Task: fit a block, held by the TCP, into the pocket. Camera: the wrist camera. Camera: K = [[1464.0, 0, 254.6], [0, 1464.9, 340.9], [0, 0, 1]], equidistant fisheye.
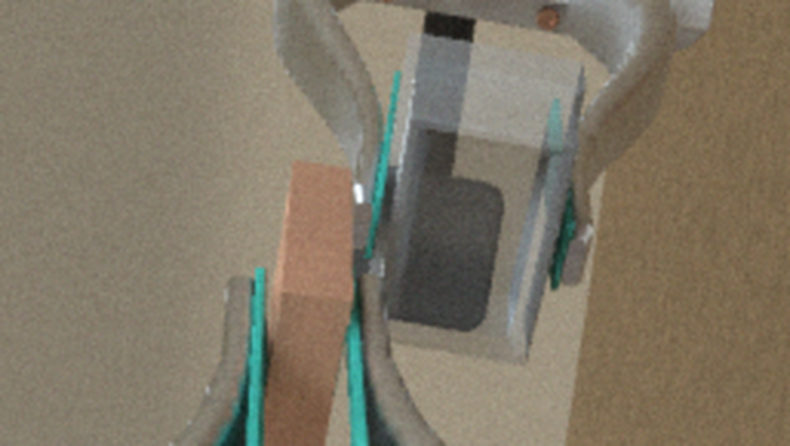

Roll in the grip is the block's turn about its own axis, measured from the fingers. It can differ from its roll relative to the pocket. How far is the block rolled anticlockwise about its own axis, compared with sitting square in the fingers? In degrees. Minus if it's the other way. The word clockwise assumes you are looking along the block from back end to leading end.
-9

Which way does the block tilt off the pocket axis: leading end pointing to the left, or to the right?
Left

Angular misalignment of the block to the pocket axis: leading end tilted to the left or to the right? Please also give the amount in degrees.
5° left

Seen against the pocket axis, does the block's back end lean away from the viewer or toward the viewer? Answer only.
Toward

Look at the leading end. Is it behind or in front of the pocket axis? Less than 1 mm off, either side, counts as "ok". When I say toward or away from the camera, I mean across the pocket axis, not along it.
ok

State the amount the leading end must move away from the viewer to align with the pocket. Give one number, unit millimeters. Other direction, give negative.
0.0

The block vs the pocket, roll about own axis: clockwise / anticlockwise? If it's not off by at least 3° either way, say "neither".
neither

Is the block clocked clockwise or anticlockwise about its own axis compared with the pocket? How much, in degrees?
1° clockwise
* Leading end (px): [311, 233]
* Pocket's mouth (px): [471, 247]
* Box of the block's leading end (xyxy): [271, 159, 352, 304]
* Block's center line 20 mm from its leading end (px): [306, 309]
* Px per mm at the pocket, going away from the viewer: 7.1
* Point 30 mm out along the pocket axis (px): [466, 380]
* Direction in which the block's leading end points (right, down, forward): [0.06, -0.49, 0.87]
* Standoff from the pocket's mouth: 2.2 mm
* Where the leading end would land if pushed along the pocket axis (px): [313, 225]
